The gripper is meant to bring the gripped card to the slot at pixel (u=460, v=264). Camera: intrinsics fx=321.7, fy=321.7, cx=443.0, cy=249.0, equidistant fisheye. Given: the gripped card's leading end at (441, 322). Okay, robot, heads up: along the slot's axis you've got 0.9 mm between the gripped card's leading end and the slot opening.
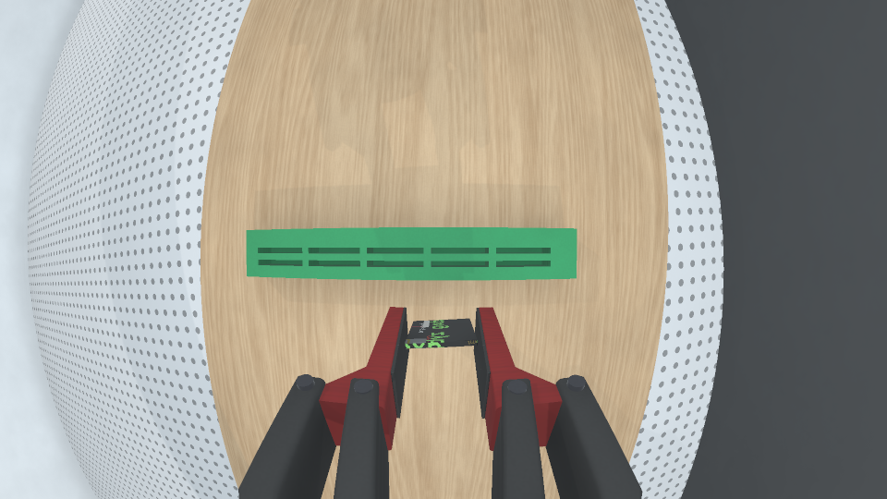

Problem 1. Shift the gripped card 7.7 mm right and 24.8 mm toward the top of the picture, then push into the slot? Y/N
No. Turn the gripped card 3 deg clockwise, as seen from its back end. Then make that move, and push it straight in.

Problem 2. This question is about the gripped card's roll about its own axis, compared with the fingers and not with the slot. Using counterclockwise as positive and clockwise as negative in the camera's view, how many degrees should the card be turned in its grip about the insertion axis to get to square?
-3°
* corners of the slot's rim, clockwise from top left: (430, 260), (488, 260), (488, 267), (430, 267)
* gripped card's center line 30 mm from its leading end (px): (441, 342)
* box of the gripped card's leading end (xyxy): [413, 318, 469, 325]
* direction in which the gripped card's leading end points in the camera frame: [0.00, -0.01, 1.00]
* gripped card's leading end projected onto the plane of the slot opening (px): (441, 321)
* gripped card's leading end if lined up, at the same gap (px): (460, 264)
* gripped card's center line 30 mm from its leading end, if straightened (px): (441, 342)
